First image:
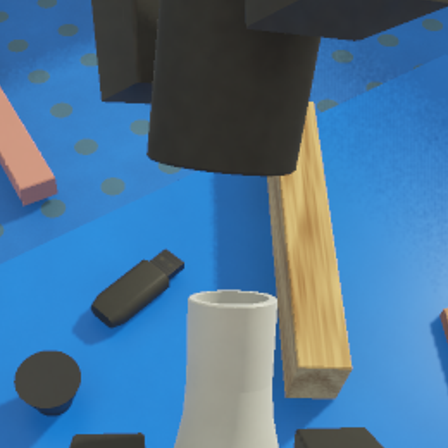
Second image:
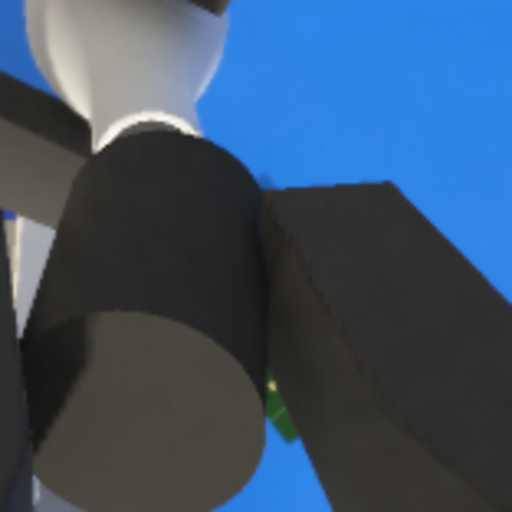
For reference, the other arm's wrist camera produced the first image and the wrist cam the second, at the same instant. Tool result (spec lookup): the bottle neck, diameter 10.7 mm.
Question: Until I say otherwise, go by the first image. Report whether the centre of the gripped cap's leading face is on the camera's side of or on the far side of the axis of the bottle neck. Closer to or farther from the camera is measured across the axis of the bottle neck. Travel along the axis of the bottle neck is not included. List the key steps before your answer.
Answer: The first image: leading end at [220, 163], bottle neck at [232, 297]
The second image: leading end at [166, 219], bottle neck at [150, 162]
Let g be the gap along the axis, d the offset away from the first image's camera, and s the offset to the right in the first image
s ≈ -1.9 mm
In the first image it looks 14.6 mm out along the axis: 0.98 g + 0.18 d = 14.6
In the second image it looks 0.5 mm across the axis (right is positive): 0.71 d - 0.71 s = 0.5
Solving: g = 15.1 mm, d = -1.2 mm
So: camera's side
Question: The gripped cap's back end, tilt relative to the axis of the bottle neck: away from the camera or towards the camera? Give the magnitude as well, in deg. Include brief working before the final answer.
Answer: If it were straight, the gripped cap would be seen about 91° from end-on
It's seen about 84° from end-on
Its back end leans 91 - 84 = 7° towards the camera, so its leading end points away from the camera
So: towards, 7°
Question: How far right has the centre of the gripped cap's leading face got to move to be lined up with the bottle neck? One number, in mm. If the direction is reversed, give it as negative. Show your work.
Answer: Leading end at [220, 163], bottle neck at [232, 297]
Gap along the axis ≈ 15.0 mm
Pushed straight on, it lands at [216, 299]
Its miss has a component of 16.1 px left
Scale that way ≈ 8.46 px/mm
Offset = 16.1 / 8.46 = 1.9 mm
So: 1.9
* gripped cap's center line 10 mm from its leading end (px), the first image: [234, 61]
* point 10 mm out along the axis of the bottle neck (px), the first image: [235, 210]
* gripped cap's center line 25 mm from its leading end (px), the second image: [132, 417]
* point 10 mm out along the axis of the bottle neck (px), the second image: [159, 214]
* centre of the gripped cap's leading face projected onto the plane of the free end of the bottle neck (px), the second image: [151, 140]
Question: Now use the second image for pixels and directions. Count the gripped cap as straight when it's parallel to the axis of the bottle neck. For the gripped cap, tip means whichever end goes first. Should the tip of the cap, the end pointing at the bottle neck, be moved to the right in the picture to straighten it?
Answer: No
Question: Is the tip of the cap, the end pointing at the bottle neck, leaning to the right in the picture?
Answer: Yes
